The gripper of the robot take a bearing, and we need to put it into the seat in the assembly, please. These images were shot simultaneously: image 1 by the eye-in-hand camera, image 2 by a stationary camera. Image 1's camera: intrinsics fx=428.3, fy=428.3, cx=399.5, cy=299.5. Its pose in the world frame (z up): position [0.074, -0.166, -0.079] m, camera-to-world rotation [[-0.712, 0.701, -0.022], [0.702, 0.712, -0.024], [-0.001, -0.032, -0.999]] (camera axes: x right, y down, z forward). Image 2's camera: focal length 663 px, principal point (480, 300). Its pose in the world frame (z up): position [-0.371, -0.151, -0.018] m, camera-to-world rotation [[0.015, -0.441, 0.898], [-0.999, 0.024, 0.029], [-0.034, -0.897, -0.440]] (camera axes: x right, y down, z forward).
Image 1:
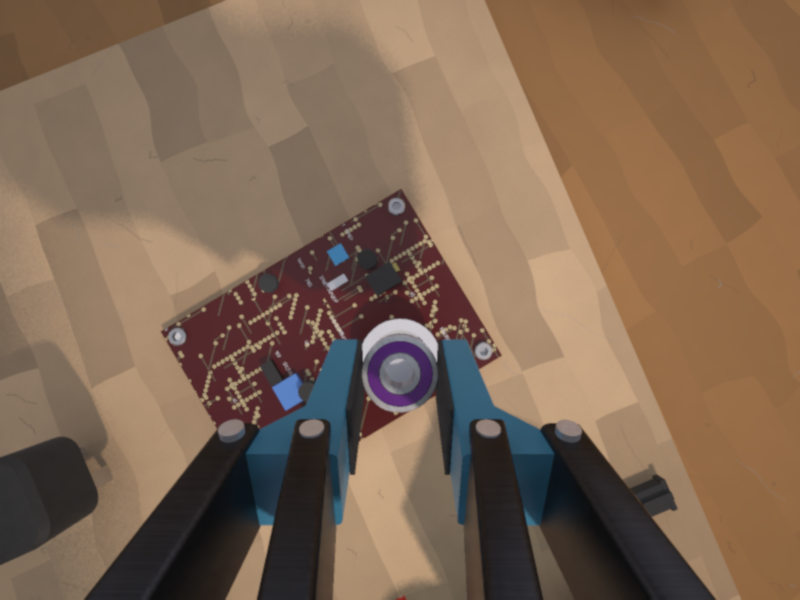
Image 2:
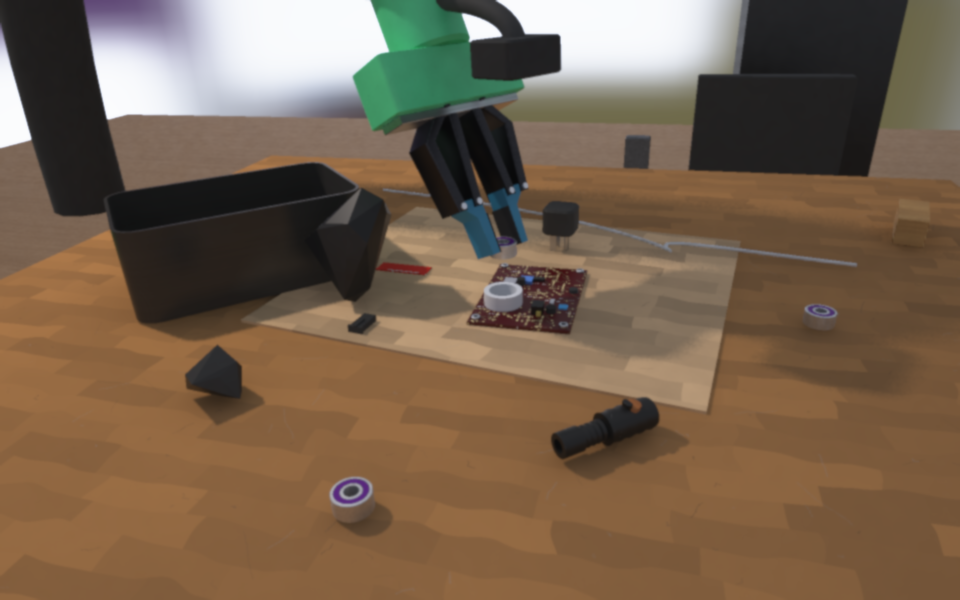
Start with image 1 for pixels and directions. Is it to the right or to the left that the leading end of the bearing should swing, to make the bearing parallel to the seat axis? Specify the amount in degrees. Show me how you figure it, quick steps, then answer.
Leading end at (400, 368)
10 mm back along its center line: (400, 373)
If it were straight, that would be at (399, 373)
The difference has a component of 0.1 px to the right
At about 3.75 px/mm, that's 0.1 / 3.75 = 0.0 mm
Its rear end leans asin(0.0 / 10) = 0° that way
Answer: 0 deg
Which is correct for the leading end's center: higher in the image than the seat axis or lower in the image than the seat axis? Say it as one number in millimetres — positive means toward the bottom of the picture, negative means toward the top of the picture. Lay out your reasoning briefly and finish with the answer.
Leading end at (400, 368), seat at (400, 359)
Gap along the axis ≈ 29.5 mm
Pushed straight in, it lands at (400, 358)
Its miss has a component of 1.6 px toward the top of the picture
Scale that way ≈ 2.8 px/mm
Offset = 1.6 / 2.8 = 0.6 mm
Answer: -0.6
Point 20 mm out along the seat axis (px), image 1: (400, 366)
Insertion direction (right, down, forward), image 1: [0.00, 0.03, 1.00]
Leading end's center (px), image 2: (502, 254)
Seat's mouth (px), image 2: (503, 289)
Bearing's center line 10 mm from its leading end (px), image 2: (502, 241)
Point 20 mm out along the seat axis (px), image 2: (502, 265)
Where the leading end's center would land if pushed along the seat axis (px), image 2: (503, 290)
